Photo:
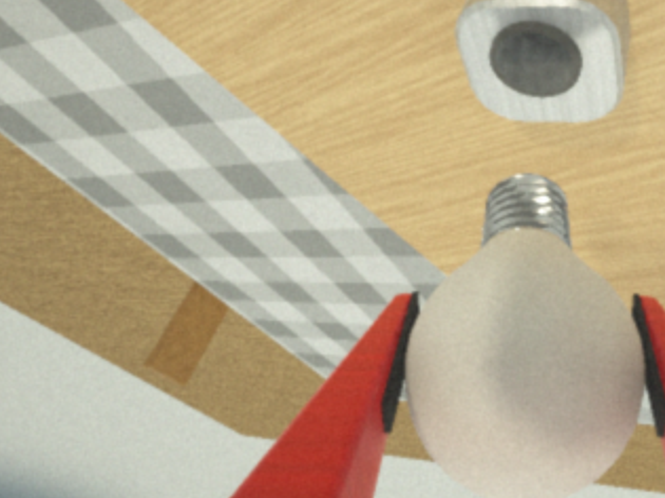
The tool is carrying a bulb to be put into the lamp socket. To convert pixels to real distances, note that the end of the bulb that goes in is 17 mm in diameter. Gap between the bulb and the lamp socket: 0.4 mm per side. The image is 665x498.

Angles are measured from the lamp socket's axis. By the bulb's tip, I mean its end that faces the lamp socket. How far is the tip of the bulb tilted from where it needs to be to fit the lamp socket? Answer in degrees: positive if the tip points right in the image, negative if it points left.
-8°
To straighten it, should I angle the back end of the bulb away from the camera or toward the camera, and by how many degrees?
Away from the camera, 18 degrees
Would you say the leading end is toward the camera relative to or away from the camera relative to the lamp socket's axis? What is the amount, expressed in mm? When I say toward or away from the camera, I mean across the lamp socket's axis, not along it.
8.1 mm away
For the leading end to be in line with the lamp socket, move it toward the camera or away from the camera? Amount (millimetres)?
8.1 mm toward
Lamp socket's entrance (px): (534,63)
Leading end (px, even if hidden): (526,204)
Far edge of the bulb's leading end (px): (520,232)
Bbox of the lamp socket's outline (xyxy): [496, 33, 573, 92]
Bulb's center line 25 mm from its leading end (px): (525,299)
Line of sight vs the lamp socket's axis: 43°
